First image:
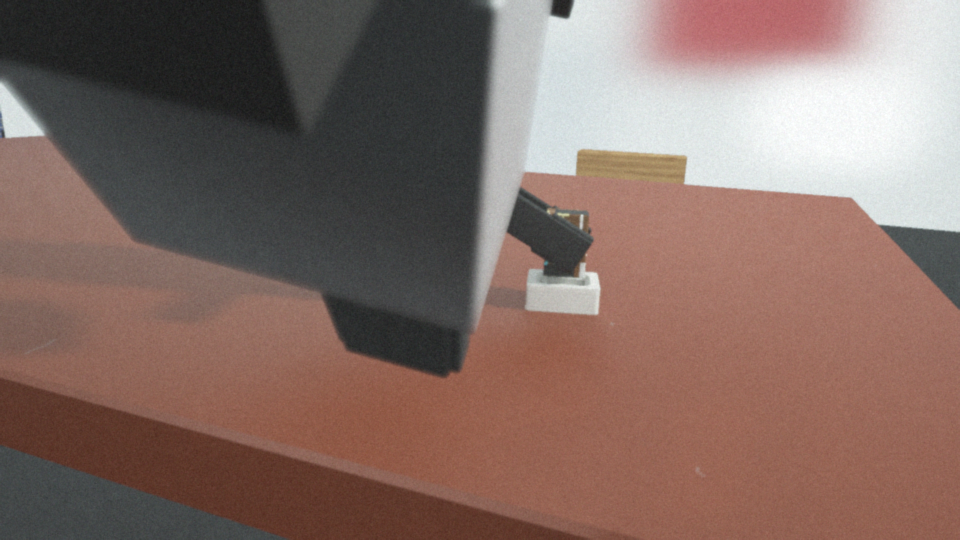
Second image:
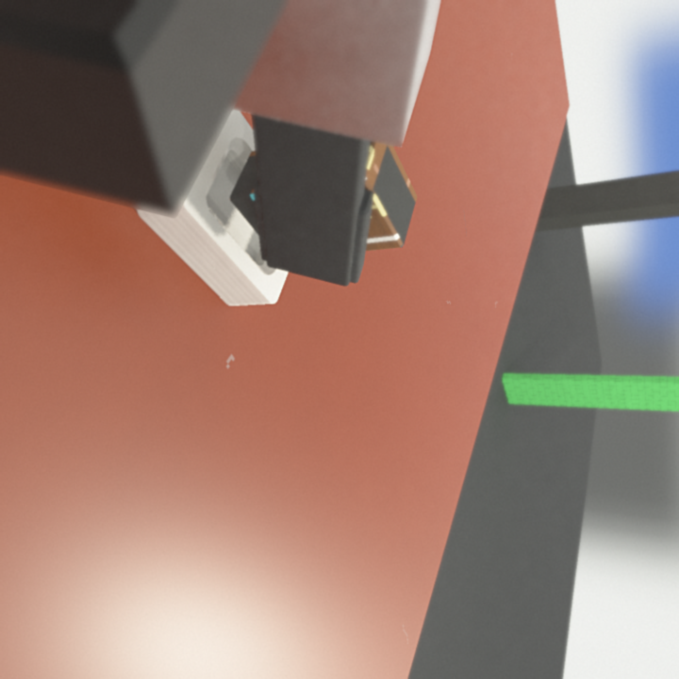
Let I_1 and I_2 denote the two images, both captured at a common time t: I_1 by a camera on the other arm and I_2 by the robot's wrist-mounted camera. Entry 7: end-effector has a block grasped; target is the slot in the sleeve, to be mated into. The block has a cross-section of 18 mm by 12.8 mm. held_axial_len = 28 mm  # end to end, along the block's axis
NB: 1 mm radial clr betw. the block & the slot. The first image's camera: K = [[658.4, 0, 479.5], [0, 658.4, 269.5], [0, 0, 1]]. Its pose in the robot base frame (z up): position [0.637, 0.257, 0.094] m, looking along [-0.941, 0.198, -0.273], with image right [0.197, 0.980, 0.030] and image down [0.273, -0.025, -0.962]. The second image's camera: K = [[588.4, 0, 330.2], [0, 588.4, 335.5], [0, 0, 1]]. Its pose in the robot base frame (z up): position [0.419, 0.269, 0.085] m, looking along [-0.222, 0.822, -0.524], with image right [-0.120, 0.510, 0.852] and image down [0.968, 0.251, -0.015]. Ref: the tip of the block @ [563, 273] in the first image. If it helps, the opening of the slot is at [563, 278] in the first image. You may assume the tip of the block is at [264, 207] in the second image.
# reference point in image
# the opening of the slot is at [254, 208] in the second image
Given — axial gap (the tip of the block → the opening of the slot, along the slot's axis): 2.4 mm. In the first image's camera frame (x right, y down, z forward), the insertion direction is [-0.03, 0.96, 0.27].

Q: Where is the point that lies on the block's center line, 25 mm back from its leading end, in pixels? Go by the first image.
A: [567, 218]
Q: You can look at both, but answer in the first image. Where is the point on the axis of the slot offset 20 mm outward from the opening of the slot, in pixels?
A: [565, 234]
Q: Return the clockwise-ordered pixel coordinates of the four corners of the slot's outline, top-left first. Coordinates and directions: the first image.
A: [540, 272], [584, 275], [586, 284], [540, 282]
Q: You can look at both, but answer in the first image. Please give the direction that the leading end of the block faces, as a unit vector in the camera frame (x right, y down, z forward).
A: [-0.03, 0.96, 0.27]
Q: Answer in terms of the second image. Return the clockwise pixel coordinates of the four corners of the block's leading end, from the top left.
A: [250, 153], [294, 214], [277, 258], [229, 199]
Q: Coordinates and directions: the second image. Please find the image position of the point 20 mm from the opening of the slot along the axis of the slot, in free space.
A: [341, 194]
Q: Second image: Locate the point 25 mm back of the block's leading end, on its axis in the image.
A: [378, 189]
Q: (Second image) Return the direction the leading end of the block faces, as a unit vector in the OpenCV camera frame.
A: [-0.85, 0.01, 0.52]
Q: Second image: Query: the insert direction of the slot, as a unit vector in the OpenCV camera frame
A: [-0.85, 0.01, 0.52]
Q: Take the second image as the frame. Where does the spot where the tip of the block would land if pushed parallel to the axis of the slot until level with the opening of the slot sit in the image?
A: [254, 209]
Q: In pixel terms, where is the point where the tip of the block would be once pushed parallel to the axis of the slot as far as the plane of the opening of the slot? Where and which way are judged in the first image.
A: [563, 278]
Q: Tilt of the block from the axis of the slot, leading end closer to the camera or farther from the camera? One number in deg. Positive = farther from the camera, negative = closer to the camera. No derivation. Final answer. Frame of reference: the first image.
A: 0
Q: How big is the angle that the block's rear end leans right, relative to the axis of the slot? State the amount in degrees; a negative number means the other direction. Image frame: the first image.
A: 0
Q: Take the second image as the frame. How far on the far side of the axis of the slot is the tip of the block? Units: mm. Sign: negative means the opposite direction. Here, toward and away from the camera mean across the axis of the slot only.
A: 0.0
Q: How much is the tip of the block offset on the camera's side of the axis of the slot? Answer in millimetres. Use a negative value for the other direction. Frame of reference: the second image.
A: 0.0
